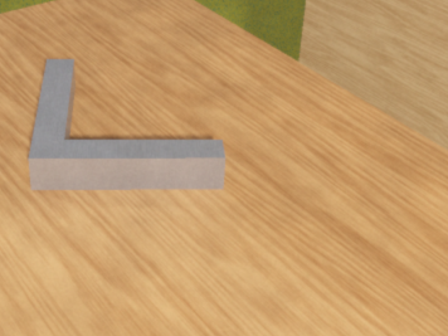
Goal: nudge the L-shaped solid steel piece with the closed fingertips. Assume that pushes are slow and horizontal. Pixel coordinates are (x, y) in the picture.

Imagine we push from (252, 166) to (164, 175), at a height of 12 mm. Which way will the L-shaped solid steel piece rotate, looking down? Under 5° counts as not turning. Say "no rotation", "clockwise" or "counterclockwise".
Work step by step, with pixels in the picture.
In the picture, it goes mostly left.
The center of mass is at (91, 137).
The push's line passes below the center of mass.
Pushing left, below the center of mass, turns it clockwise.
Answer: clockwise
